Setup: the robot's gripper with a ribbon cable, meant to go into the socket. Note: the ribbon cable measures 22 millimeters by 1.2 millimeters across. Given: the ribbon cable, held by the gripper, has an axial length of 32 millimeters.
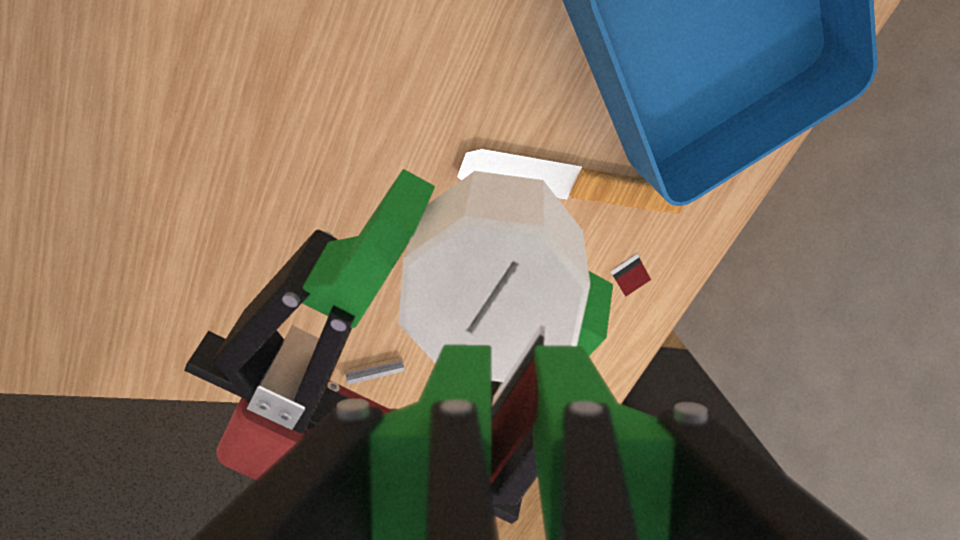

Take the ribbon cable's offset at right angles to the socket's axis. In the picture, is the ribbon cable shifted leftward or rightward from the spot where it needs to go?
It's shifted rightward.
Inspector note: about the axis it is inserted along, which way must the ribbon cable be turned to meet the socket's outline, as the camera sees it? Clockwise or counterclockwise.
clockwise
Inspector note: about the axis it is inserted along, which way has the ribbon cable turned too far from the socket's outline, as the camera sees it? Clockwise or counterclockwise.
counterclockwise
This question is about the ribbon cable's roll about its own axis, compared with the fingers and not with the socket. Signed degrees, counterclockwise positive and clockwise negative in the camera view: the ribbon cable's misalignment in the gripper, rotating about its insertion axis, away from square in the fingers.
-27°
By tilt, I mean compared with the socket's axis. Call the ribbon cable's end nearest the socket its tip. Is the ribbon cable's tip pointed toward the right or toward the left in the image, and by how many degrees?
Toward the right, 3°
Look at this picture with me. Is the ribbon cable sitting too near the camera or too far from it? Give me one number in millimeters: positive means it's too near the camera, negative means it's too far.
-6.7 mm
